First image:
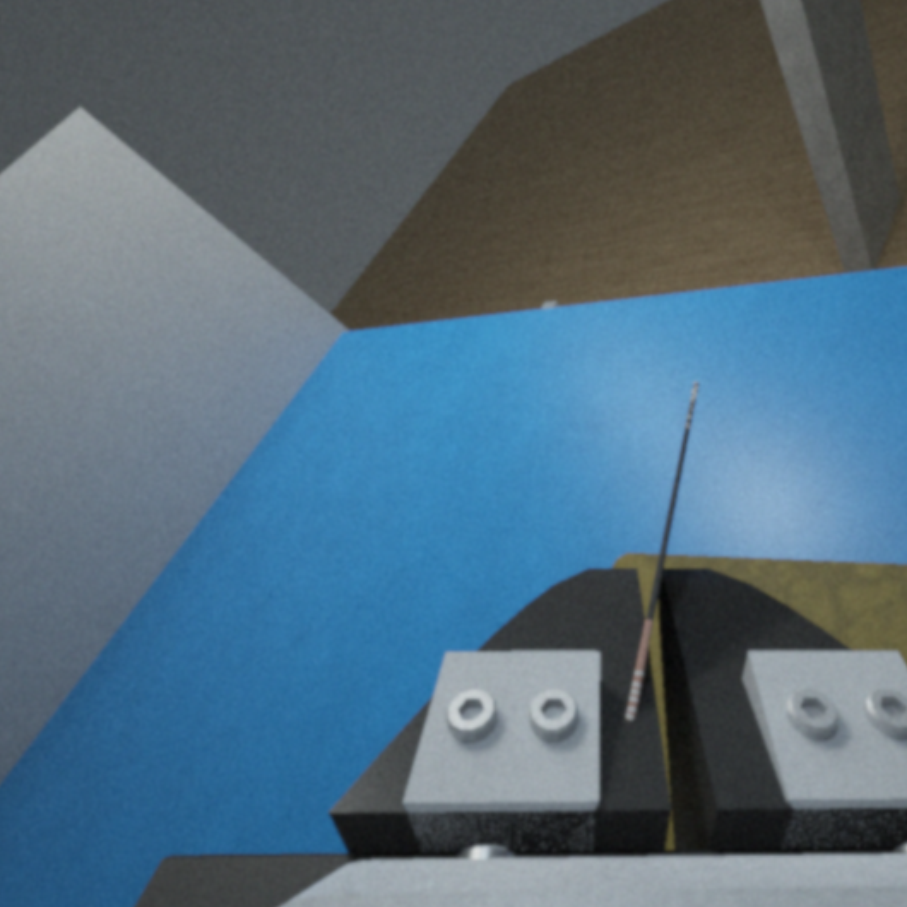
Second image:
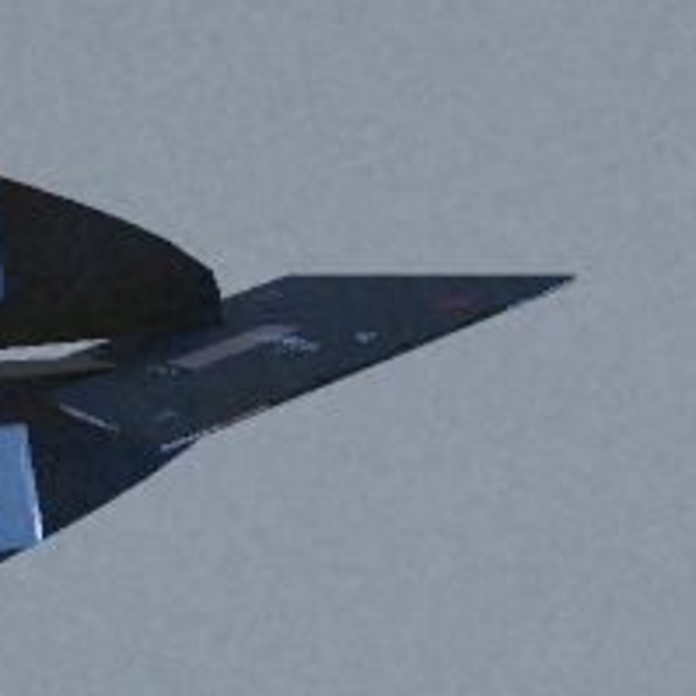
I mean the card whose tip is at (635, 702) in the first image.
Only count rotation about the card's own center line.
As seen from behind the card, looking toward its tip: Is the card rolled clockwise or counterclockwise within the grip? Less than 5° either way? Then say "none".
Clockwise
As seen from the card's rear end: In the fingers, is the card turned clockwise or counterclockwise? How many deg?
14° clockwise
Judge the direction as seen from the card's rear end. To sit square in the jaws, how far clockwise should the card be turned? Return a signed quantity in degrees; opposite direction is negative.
-14
